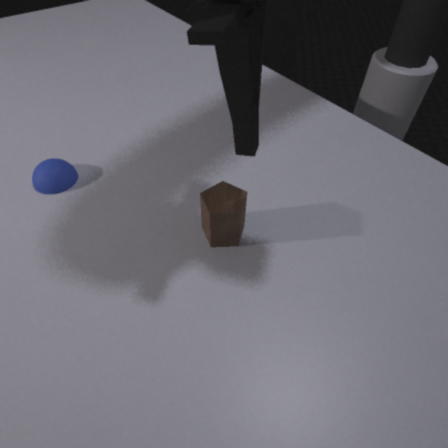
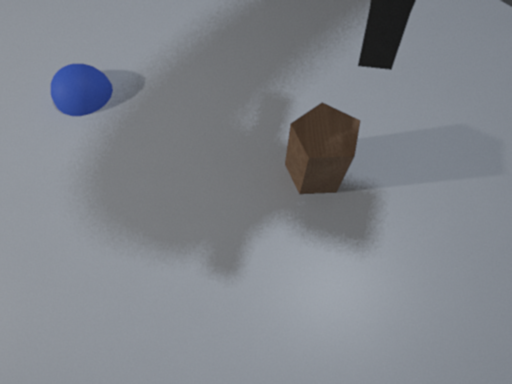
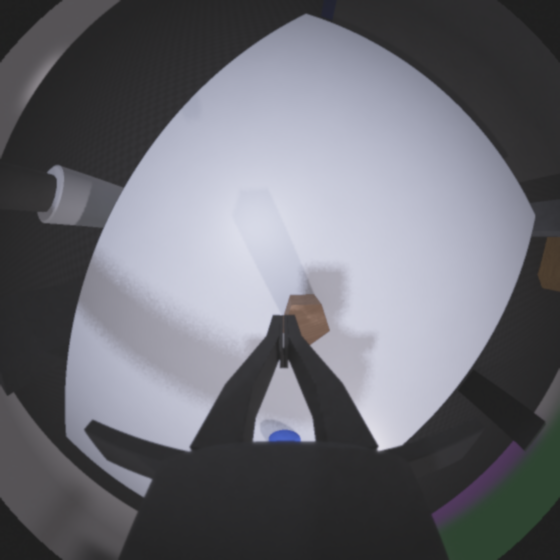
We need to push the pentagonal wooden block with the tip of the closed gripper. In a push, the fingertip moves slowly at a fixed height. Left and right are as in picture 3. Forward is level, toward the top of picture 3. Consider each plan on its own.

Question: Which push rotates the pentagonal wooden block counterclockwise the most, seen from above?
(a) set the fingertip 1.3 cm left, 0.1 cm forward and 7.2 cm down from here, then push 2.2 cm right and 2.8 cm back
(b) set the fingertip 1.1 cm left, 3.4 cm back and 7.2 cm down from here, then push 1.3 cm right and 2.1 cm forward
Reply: (a)

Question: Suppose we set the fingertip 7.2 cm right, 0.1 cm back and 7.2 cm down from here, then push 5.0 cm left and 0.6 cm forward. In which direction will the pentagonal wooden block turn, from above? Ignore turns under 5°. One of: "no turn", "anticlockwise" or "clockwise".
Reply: anticlockwise

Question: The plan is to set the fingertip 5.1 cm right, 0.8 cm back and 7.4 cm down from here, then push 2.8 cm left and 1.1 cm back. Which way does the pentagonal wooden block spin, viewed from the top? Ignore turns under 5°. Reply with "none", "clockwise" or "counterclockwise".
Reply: clockwise

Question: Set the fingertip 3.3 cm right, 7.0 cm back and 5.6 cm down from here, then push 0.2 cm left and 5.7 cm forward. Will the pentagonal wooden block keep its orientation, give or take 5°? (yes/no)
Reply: no

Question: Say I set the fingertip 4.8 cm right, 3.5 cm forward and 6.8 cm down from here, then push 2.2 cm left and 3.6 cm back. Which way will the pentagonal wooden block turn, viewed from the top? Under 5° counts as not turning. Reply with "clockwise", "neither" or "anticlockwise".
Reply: neither

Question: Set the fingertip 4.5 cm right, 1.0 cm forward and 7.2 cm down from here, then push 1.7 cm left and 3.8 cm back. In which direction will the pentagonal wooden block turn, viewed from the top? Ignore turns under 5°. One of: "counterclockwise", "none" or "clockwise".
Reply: clockwise

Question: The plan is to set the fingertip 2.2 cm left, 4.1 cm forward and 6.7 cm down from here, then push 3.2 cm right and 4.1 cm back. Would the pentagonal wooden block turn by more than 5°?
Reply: No

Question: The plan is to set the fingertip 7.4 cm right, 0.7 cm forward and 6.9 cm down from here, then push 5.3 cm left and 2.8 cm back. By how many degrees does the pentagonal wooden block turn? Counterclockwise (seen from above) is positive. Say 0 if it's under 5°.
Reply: -44

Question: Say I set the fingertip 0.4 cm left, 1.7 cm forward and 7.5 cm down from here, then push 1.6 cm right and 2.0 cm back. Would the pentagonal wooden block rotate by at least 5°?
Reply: No.

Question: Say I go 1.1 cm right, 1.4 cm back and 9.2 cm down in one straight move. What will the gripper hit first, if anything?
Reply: The pentagonal wooden block

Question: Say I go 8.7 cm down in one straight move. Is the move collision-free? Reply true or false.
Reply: false

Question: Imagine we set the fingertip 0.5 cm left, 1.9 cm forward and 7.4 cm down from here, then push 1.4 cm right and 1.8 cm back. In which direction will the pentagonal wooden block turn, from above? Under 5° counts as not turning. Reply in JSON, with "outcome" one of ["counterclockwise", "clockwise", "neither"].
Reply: {"outcome": "neither"}

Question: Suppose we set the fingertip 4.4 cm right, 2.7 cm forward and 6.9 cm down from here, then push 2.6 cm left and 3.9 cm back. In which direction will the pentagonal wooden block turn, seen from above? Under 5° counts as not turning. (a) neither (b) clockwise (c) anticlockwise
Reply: a

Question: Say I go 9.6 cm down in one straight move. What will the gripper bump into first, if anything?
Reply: The pentagonal wooden block
